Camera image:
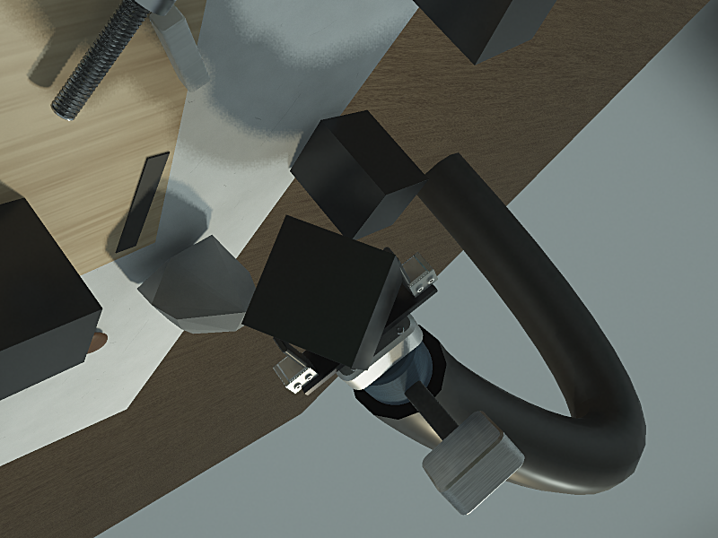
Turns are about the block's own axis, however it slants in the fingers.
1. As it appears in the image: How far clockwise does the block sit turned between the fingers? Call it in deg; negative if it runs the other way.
-30
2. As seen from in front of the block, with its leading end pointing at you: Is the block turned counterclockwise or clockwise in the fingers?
Counterclockwise
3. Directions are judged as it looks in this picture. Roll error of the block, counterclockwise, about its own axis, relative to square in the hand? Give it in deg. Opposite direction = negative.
30
